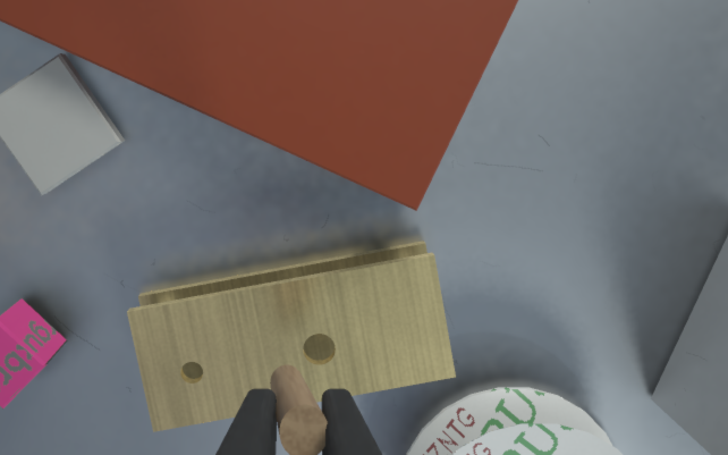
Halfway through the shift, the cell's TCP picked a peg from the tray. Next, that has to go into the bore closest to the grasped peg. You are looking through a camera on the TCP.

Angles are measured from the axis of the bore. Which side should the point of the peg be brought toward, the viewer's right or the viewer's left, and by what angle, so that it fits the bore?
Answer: The viewer's right, 5°
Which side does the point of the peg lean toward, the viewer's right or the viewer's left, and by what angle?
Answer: The viewer's left, 5°
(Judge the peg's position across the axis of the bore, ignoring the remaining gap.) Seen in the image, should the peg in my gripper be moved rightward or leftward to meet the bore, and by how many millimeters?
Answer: Rightward, 7.3 mm
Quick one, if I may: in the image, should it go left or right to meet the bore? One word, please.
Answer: right
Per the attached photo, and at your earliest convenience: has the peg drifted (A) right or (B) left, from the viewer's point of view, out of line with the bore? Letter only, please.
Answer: B
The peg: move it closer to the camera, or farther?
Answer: Farther
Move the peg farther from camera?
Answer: Yes
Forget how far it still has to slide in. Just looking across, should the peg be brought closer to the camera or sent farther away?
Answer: farther away
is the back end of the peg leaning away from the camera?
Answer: no
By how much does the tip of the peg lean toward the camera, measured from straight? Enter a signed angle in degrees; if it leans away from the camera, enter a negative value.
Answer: -20°
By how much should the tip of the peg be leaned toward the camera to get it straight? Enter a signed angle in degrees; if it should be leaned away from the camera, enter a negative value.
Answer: 20°
